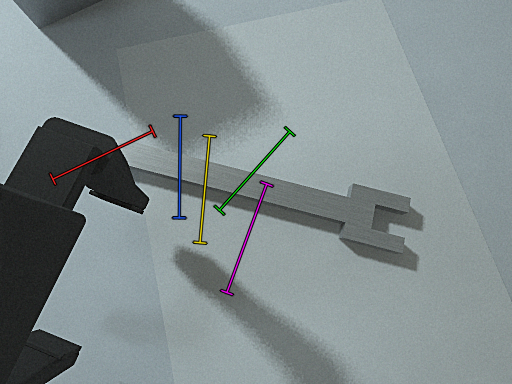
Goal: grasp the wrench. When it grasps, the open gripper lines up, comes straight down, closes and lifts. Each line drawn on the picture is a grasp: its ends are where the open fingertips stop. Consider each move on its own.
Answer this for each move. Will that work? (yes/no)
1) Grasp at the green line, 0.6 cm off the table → yes
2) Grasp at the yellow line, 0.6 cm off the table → yes
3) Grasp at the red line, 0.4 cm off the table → no
